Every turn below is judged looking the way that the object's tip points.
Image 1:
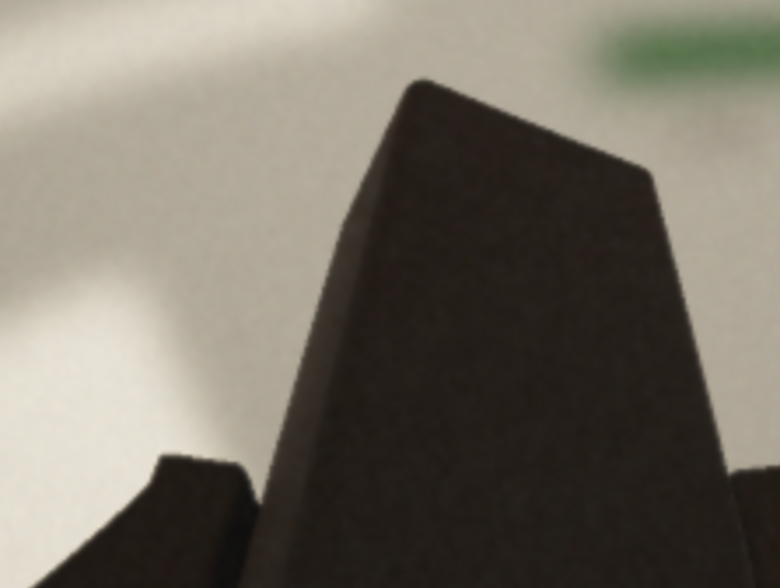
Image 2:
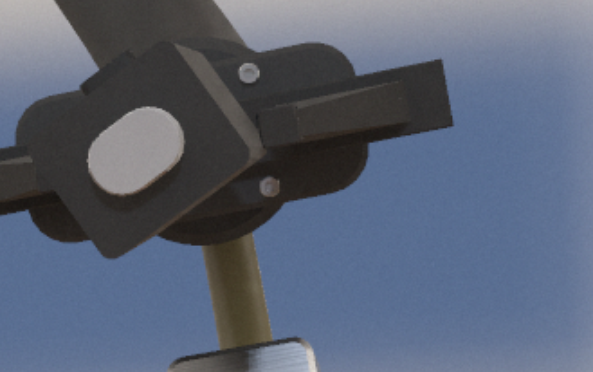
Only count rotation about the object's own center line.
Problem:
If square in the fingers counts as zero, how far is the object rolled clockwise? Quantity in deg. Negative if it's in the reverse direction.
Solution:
25
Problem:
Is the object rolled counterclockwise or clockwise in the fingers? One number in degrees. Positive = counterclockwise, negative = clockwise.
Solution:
-25
